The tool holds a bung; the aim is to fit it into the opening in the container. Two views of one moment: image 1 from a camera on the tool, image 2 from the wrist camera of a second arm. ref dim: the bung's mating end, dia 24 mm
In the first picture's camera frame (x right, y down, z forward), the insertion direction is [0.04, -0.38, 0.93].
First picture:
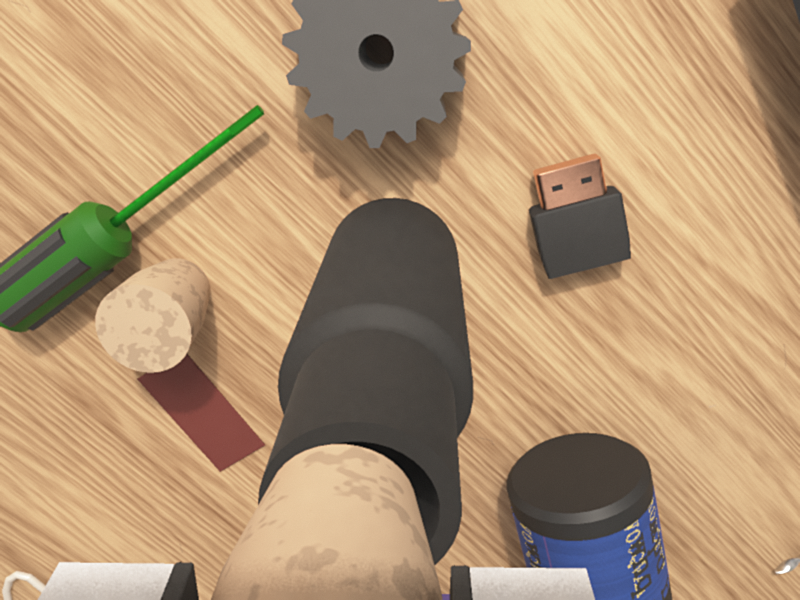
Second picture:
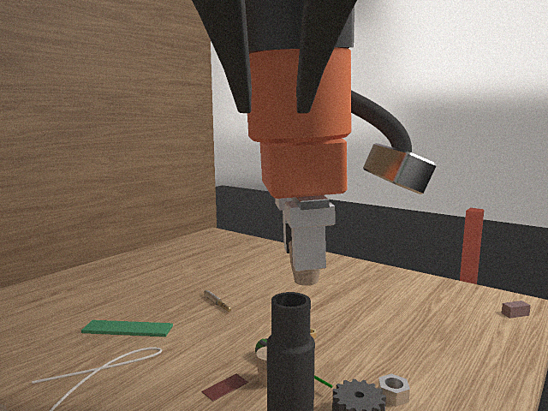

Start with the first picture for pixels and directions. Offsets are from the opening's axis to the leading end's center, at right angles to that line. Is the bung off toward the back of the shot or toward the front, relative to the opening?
Toward the front

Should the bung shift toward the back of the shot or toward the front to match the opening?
Toward the back

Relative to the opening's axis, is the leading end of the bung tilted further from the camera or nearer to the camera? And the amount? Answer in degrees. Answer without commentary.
Nearer, 3°

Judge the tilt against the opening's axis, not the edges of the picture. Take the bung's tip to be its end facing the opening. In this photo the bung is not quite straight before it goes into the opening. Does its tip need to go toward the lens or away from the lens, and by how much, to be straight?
Away from the lens, 3°

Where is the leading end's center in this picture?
[342, 505]

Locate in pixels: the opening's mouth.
[359, 510]

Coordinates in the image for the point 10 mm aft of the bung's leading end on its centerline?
[334, 564]

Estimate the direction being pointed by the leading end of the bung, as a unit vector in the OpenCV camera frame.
[0.01, -0.42, 0.91]

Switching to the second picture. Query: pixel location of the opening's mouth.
[290, 299]

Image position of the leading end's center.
[306, 280]

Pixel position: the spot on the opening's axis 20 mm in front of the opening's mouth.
[291, 275]

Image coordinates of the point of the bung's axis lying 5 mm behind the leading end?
[306, 274]

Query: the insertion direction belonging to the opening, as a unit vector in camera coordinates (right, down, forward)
[0.00, 0.98, 0.21]

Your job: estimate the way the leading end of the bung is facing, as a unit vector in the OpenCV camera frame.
[0.05, 0.97, 0.24]

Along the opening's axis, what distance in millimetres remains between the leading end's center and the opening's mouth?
14.9 mm

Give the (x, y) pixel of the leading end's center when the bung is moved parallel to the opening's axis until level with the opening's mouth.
[306, 298]

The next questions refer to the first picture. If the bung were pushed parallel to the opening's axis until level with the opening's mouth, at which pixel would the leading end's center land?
[353, 439]
